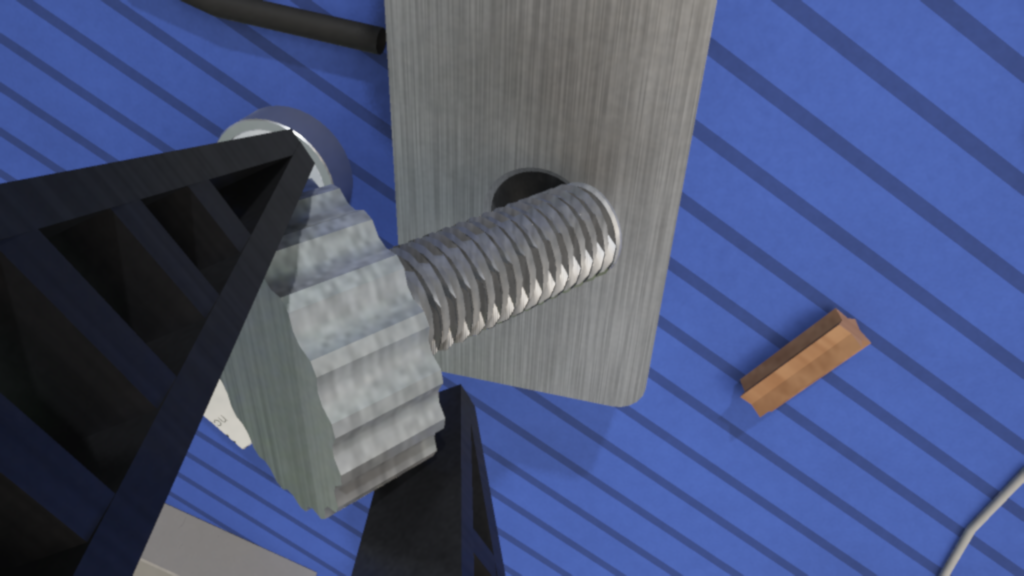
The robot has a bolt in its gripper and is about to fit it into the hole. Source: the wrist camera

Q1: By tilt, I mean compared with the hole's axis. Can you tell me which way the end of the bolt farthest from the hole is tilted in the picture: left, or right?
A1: Left

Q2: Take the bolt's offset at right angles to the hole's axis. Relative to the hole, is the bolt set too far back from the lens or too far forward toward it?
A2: Too far forward toward the lens, 8.6 mm.

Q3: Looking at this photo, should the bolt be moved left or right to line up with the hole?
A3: It should be moved left.

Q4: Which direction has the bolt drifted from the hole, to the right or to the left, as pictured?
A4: It has drifted to the right.

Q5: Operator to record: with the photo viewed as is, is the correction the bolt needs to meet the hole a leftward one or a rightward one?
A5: Leftward
